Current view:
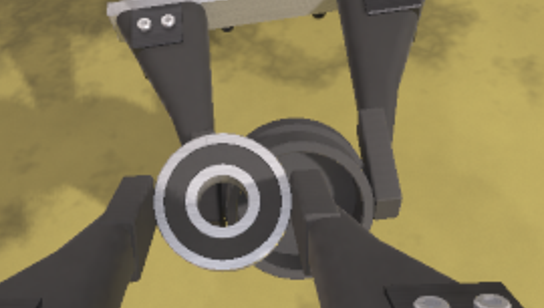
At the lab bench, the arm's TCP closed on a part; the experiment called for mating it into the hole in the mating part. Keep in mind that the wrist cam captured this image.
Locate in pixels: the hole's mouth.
[300, 213]
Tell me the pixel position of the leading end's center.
[223, 206]
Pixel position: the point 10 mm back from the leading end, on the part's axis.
[222, 201]
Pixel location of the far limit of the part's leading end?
[232, 271]
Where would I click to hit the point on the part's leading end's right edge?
[288, 199]
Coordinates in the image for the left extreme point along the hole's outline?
[237, 221]
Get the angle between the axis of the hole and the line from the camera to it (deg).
22
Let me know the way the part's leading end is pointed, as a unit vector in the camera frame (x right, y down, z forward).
[0.00, 0.14, 0.99]
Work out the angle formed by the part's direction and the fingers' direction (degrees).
28
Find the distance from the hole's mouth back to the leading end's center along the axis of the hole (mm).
8.7
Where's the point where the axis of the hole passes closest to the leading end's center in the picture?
[303, 225]
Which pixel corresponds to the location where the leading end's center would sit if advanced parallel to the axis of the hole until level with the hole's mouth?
[224, 195]
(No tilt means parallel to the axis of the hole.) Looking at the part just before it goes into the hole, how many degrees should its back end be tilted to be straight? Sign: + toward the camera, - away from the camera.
-28°
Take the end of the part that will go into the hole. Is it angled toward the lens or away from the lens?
Away from the lens
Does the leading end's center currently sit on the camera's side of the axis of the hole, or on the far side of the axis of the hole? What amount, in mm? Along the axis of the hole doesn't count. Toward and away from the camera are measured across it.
7.9 mm to the camera's side
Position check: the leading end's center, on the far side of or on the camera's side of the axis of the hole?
camera's side
